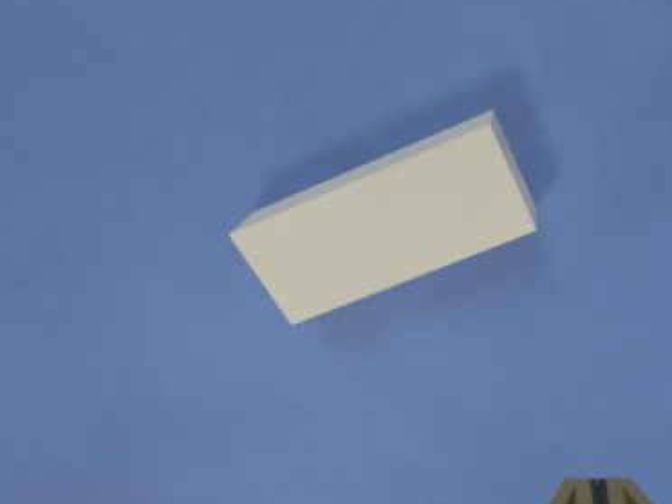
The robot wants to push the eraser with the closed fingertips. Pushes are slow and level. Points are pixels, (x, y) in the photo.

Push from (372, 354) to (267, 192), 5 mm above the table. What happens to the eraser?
It slides, and turns clockwise by about 45° (seen from above).

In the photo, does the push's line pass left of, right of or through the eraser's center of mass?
Left of it

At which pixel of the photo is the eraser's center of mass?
(389, 221)

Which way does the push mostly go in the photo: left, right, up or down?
up
